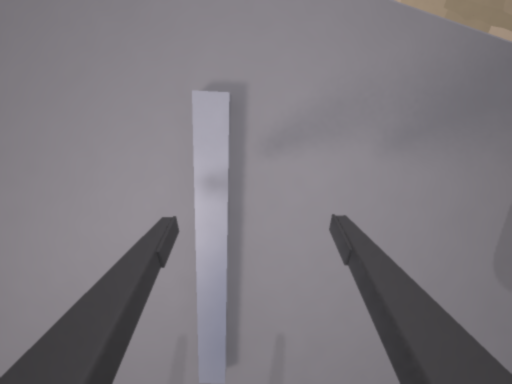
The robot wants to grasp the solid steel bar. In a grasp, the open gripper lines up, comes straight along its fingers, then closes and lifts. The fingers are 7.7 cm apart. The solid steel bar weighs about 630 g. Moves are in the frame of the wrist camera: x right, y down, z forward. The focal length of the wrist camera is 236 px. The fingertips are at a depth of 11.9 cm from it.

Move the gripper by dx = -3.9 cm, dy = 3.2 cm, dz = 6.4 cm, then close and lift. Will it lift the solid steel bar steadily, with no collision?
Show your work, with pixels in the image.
Open fingertips: (154, 253) and (254, 252)
Their height above the table: 1.0 cm
Way in: clear.
The fingers overlap it by 0.6 cm from their tips.
Width at the pads: 2.3 cm
Once gripped, the pads press on it head-on.
Weight: about 630 g
Center of mass: (212, 258)
The pads can hold that.
Answer: Yes
